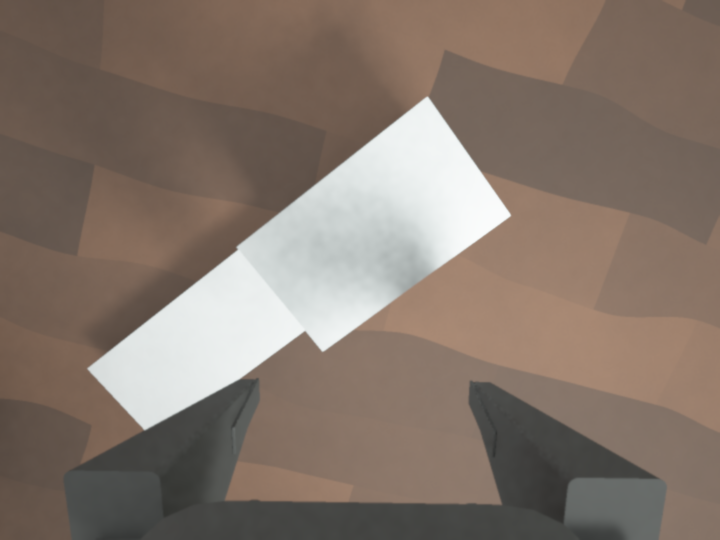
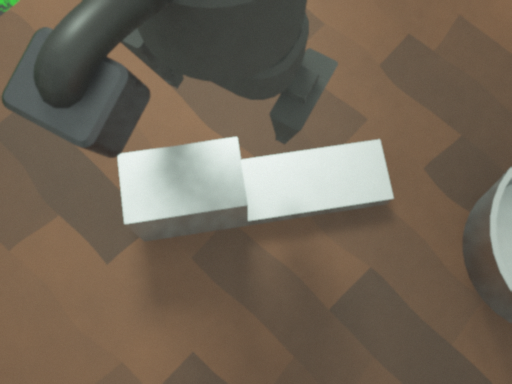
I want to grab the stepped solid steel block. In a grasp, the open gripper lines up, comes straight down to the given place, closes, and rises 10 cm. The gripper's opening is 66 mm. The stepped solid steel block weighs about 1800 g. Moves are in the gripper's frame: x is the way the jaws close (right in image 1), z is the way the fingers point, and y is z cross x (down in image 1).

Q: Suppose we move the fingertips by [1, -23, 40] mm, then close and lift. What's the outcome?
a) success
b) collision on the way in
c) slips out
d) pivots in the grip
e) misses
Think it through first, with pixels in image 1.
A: Open fingertips: [282, 287] and [454, 289]
Their height above the table: 19 mm
Way in: clear.
The fingers overlap it by 40 mm from their tips.
They meet a corner or a slope.
That's too steep for friction to hold.
Answer: c
